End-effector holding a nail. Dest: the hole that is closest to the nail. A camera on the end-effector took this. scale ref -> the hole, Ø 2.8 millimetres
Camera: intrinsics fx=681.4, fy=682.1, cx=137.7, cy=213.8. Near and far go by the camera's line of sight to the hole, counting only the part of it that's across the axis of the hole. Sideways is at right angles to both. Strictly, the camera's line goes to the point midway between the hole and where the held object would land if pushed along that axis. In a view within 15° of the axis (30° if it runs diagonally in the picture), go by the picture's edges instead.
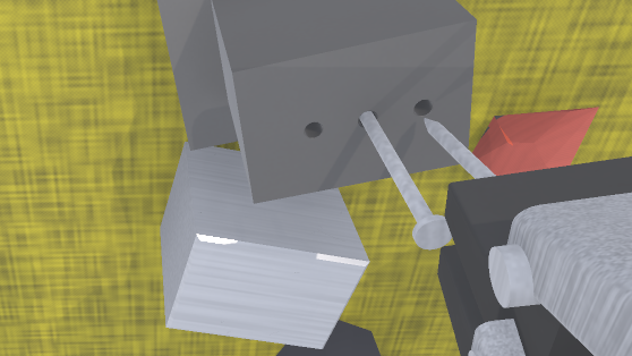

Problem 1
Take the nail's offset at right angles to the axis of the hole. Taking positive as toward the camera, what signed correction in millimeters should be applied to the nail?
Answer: +0.6 mm
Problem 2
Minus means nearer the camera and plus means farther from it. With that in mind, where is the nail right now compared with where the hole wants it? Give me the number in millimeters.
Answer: +0.6 mm
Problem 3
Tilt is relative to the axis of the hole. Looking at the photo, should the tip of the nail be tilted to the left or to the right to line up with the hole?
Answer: To the right.
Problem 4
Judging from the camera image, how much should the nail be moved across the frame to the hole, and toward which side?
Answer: 0.7 mm toward the right
